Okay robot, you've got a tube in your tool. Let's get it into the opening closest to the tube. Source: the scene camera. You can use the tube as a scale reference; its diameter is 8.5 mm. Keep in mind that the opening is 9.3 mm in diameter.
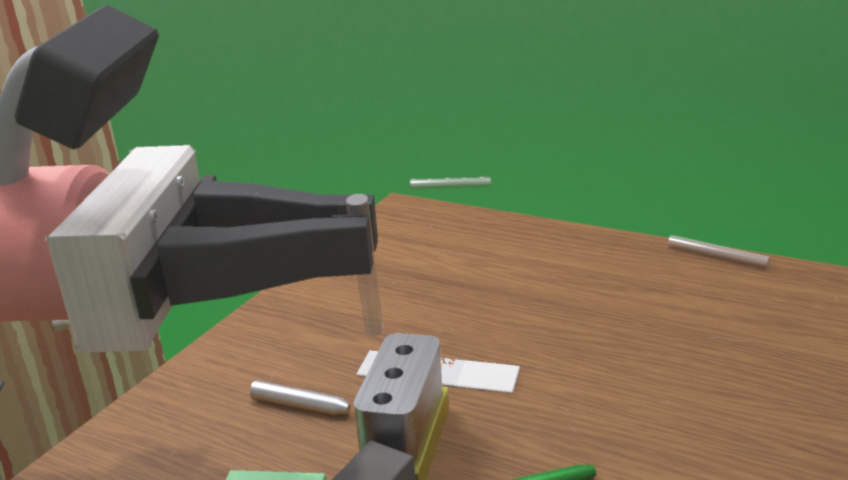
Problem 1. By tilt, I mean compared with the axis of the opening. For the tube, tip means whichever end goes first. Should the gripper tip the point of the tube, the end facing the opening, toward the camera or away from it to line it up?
Toward the camera

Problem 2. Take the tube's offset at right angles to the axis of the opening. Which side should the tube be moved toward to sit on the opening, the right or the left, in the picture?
right

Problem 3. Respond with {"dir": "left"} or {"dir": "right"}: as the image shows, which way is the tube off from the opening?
{"dir": "left"}

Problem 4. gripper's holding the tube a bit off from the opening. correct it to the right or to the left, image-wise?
to the right
